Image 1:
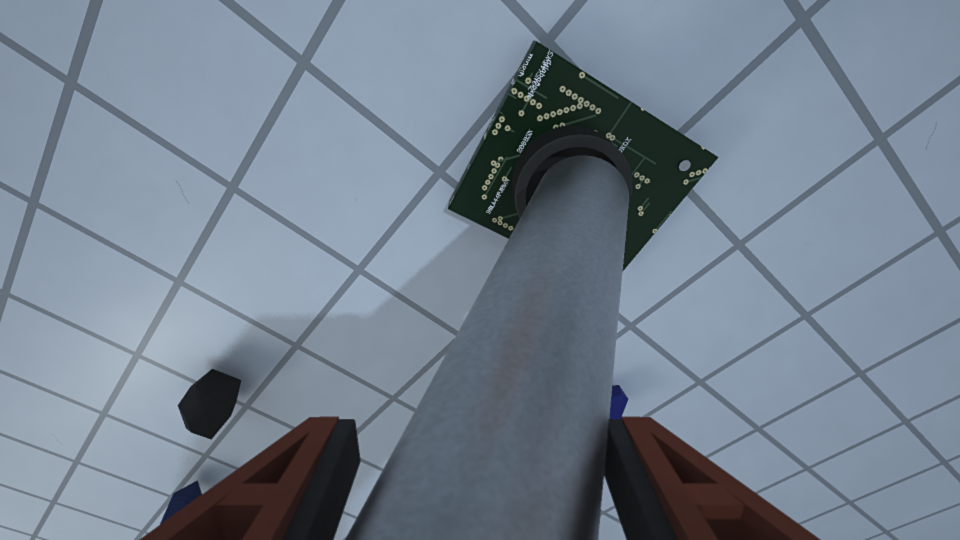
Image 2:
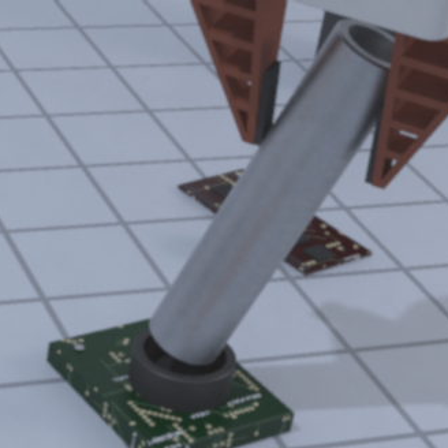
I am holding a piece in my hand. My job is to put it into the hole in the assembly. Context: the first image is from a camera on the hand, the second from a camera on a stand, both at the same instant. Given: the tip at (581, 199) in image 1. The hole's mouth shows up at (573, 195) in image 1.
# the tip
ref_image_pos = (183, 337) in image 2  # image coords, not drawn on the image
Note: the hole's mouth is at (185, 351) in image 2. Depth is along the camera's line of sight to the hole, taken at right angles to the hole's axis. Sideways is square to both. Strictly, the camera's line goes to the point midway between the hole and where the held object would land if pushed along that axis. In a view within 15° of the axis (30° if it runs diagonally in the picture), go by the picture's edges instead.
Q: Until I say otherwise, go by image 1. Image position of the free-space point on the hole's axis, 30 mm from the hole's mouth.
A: (599, 242)

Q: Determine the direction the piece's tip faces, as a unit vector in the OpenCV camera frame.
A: [0.32, -0.54, 0.78]

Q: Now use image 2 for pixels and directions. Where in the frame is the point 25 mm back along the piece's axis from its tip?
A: (220, 281)

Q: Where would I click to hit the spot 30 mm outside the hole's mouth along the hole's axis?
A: (200, 273)

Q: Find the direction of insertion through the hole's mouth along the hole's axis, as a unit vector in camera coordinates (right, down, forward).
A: [-0.09, 0.82, 0.56]

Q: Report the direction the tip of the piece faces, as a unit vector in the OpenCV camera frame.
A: [-0.39, 0.69, 0.61]

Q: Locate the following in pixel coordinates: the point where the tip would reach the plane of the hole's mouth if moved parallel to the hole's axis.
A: (181, 351)

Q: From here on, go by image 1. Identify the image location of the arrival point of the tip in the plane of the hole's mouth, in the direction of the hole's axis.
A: (577, 192)

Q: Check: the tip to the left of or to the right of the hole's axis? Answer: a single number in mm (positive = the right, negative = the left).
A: 1.3

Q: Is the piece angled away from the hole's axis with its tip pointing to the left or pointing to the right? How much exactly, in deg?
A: 18 degrees right

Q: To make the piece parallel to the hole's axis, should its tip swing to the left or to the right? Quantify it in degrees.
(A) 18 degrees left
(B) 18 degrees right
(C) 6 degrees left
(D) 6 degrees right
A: A

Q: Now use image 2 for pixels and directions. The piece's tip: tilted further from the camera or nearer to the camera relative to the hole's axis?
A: further
